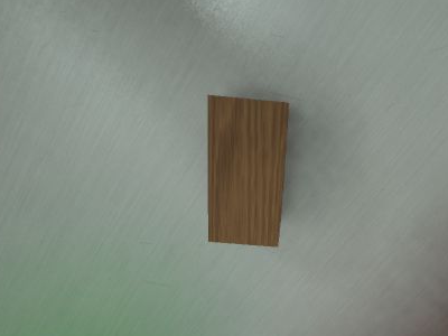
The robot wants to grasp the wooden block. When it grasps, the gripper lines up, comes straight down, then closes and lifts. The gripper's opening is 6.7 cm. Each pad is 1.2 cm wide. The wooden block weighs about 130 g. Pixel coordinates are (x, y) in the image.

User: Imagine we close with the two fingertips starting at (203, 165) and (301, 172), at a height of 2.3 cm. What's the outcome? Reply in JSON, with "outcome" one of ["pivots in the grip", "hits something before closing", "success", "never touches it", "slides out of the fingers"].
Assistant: {"outcome": "success"}
